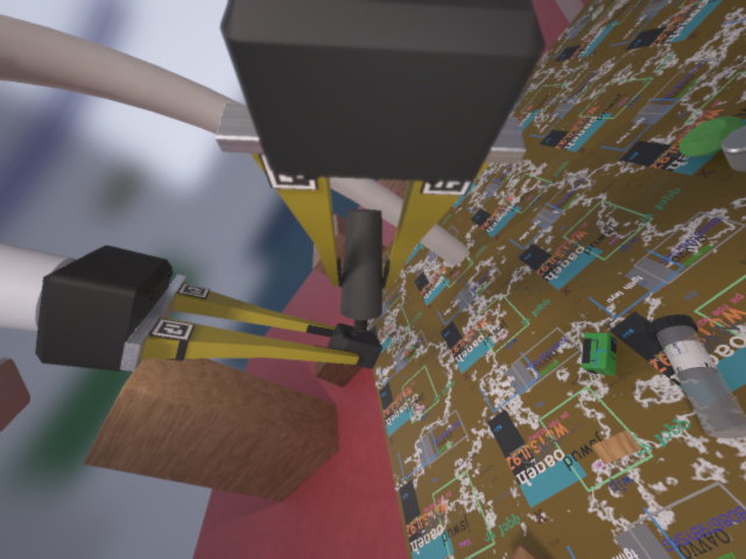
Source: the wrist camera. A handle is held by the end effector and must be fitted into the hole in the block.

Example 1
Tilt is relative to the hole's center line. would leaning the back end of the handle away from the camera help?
yes
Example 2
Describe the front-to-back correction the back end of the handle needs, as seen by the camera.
Leaning away from the camera
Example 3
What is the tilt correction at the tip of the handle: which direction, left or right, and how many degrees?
Left, 21°
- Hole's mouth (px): (352, 334)
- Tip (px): (360, 329)
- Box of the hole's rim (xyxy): [345, 330, 359, 338]
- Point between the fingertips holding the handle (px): (362, 283)
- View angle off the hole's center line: 68°
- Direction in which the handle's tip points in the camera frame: [-0.04, 0.95, 0.32]
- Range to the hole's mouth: 22.1 cm
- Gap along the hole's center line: 6 mm
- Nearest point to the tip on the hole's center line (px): (356, 326)
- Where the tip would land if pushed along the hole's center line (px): (357, 336)
